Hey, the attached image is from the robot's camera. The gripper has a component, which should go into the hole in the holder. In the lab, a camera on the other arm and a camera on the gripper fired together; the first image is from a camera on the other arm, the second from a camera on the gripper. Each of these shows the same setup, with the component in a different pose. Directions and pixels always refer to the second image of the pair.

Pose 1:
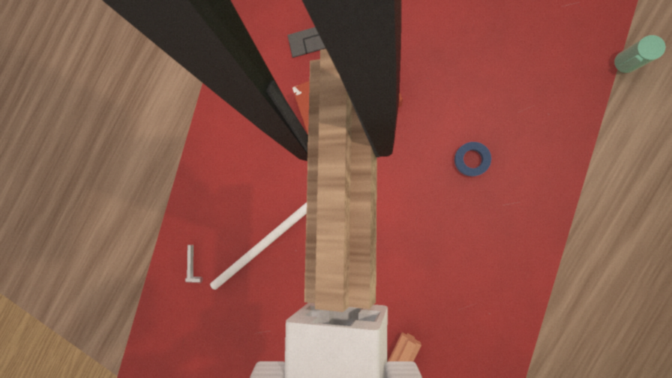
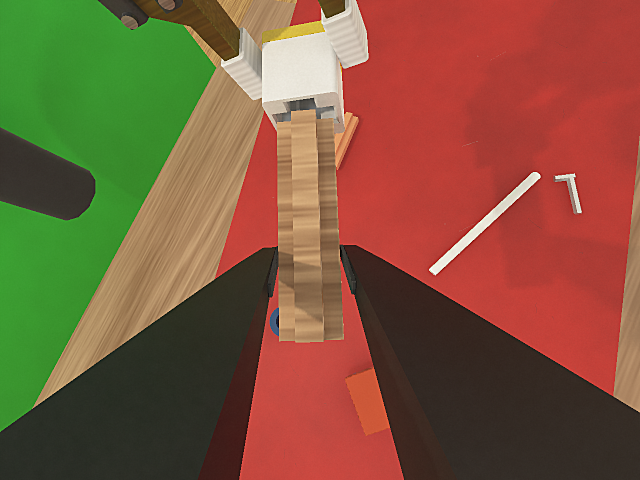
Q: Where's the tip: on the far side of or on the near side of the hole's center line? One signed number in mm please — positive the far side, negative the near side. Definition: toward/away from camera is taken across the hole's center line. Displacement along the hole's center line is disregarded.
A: -0.6
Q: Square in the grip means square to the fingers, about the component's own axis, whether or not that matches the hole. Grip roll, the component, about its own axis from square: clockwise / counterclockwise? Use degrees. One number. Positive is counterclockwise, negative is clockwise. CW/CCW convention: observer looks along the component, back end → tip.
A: 6
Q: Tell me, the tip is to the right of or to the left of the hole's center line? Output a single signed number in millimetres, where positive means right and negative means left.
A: -0.1

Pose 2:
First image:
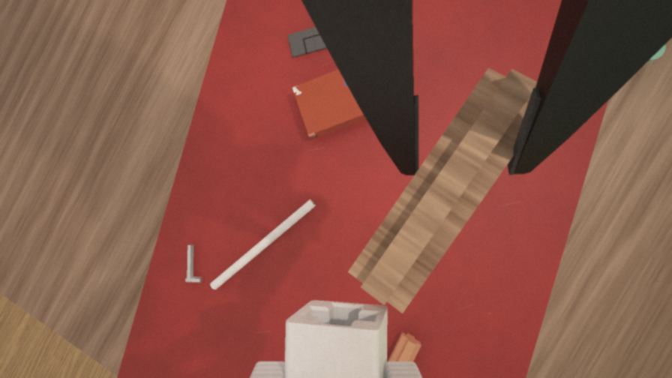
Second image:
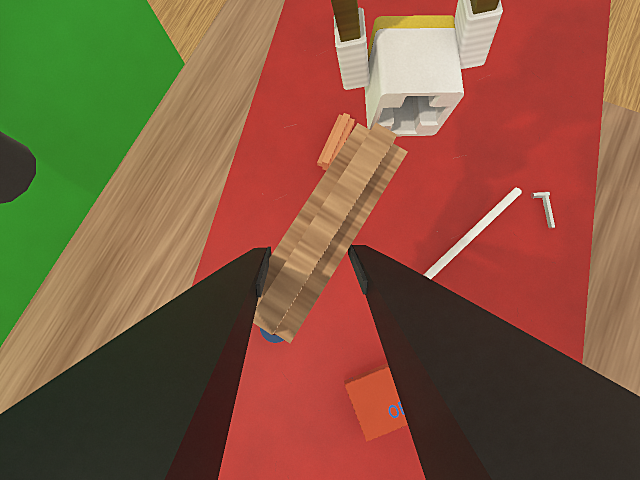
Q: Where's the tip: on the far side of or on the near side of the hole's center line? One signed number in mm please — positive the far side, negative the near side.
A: 2.5
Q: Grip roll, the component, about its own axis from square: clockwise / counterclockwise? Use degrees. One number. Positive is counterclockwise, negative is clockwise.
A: 0
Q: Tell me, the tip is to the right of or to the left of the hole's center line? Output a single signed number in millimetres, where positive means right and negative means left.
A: -11.7

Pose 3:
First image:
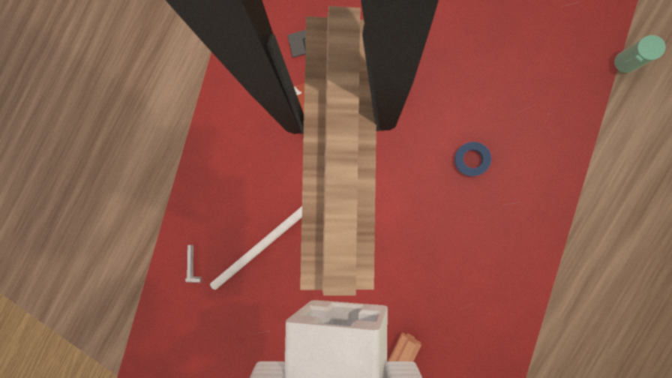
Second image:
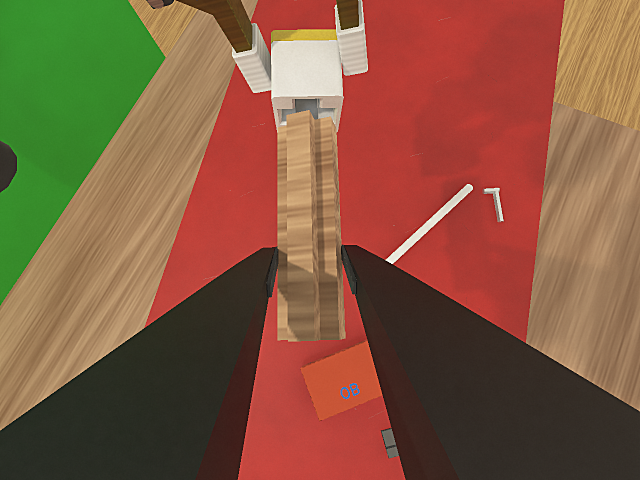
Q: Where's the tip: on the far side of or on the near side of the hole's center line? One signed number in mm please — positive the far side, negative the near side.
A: -8.6
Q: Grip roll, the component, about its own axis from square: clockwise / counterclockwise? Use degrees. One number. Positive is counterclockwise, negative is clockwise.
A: 19
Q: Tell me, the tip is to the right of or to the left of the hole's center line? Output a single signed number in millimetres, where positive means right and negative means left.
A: -0.2

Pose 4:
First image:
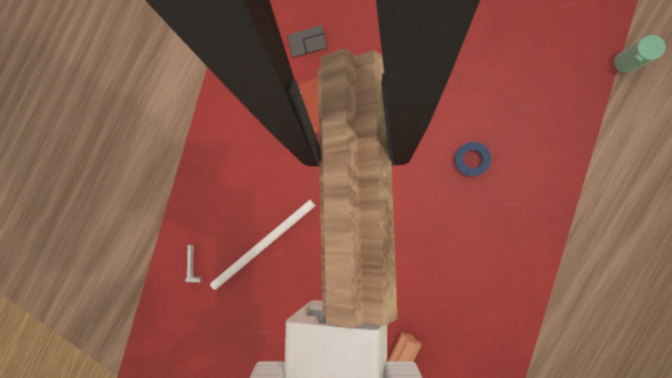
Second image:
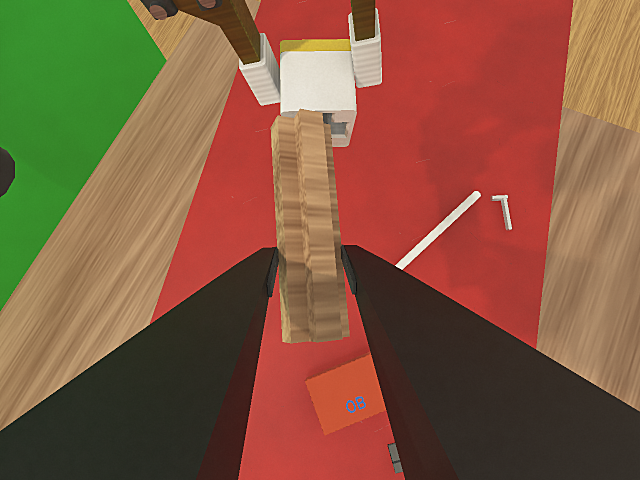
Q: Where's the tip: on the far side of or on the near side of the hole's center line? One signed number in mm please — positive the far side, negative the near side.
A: -5.0
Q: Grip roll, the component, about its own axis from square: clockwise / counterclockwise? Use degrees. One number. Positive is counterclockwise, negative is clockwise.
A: -23
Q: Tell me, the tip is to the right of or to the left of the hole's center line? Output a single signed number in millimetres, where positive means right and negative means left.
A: -6.6

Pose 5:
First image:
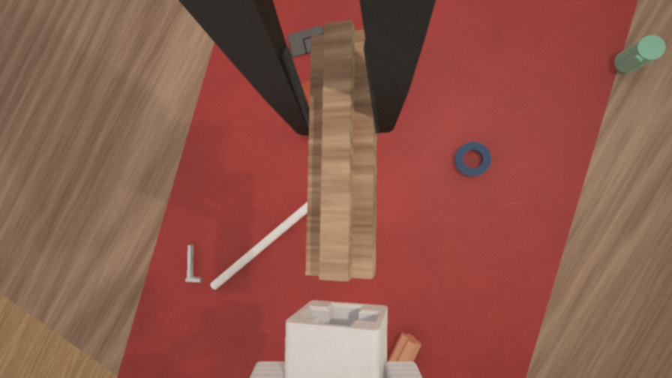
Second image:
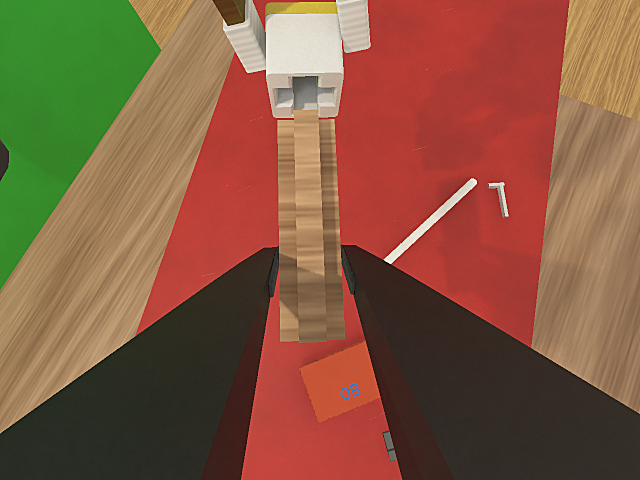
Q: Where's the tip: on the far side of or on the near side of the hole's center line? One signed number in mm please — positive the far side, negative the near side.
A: 0.0
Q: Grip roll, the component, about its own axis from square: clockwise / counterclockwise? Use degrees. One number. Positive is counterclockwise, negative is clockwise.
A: 0
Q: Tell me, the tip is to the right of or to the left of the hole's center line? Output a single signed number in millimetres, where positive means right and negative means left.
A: 0.0
